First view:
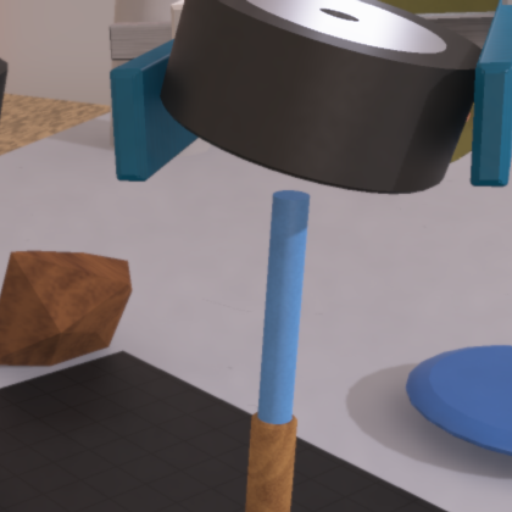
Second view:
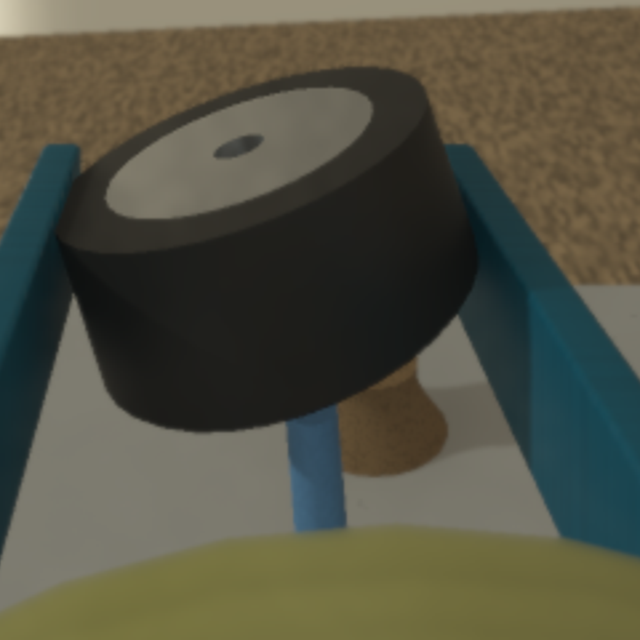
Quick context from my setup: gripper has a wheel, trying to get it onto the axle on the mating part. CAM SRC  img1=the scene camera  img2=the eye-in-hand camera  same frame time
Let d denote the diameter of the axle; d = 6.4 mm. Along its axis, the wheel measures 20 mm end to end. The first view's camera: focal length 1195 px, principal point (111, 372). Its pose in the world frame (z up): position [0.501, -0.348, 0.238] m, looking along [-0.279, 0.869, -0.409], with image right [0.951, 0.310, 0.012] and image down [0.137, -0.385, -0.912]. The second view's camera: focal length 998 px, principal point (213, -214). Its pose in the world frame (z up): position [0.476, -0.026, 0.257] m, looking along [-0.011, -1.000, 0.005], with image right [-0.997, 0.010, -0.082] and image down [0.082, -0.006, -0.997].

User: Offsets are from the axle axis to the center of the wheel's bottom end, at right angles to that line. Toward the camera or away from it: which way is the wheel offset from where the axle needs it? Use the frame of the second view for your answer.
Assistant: Away
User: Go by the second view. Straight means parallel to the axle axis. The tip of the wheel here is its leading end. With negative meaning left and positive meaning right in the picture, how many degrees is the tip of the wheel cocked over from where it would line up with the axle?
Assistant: 14°
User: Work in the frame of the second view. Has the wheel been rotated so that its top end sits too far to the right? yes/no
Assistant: no
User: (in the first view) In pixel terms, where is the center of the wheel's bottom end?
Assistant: (300, 134)
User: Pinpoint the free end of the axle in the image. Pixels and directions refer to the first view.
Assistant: (291, 195)
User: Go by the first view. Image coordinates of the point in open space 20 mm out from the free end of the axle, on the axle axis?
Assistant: (300, 78)
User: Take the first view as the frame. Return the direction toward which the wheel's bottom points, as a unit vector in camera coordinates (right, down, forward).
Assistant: [-0.23, 0.85, 0.48]
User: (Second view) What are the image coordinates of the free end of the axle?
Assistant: (310, 408)
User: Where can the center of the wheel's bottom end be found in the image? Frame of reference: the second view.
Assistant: (289, 300)
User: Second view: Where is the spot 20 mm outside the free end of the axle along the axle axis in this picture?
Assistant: (297, 243)
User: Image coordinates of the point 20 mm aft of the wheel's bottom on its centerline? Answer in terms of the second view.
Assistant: (239, 147)
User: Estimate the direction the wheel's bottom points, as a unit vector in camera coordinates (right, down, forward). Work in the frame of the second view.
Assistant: [0.32, 0.95, -0.02]
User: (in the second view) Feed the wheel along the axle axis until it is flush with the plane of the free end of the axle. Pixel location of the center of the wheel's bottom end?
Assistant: (297, 391)
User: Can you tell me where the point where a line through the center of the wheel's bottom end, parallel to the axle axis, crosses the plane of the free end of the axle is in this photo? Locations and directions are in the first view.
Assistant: (295, 201)
